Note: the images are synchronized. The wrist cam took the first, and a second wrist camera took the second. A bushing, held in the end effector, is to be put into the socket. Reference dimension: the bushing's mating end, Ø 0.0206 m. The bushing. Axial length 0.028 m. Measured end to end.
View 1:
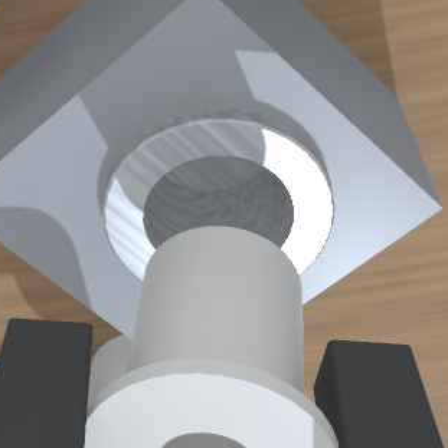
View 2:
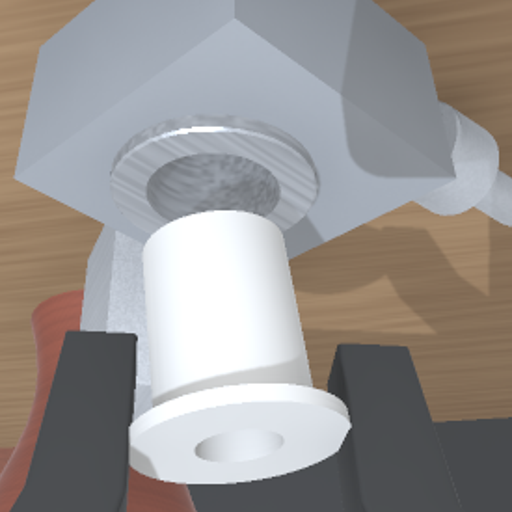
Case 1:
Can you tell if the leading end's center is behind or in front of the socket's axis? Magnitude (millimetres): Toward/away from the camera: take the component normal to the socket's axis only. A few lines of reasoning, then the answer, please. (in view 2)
View 2: leading end at [213, 250], socket at [213, 194]
View 1: leading end at [222, 288], socket at [218, 217]
Let g be the gap along the axis, d the offset away from view 2's camera, and s the offset to the right in view 2
s ≈ 0.1 mm
In view 2 it looks 8.1 mm out along the axis: 0.82 g + 0.57 d = 8.1
In view 1 it looks 9.1 mm out along the axis: 0.63 g - 0.77 d - 0.09 s = 9.1
Solving: g = 11.5 mm, d = -2.4 mm
Answer: In front, 2.4 mm
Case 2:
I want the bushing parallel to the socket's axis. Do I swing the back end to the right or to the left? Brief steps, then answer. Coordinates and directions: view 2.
Leading end at [213, 250]
20 mm back along its center line: [231, 385]
If it were straight, that would be at [212, 386]
The difference has a component of 18.3 px to the right
At about 7.77 px/mm, that's 18.3 / 7.77 = 2.4 mm
Its back end leans asin(2.4 / 20) = 7° that way, so its leading end points to the left
Answer: Left
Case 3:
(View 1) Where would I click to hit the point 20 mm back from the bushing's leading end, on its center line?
[211, 412]
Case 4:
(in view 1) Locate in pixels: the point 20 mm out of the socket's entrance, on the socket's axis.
[228, 322]
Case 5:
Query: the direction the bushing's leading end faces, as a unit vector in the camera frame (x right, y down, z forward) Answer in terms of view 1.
[0.13, -0.45, 0.88]
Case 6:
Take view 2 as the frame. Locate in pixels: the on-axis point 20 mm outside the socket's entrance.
[212, 312]
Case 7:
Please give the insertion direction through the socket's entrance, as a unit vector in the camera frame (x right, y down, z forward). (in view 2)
[0.03, -0.73, 0.68]
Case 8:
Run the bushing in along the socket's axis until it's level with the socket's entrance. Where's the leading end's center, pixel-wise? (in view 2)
[213, 184]
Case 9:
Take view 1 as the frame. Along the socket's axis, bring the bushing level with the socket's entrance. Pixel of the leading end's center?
[217, 231]
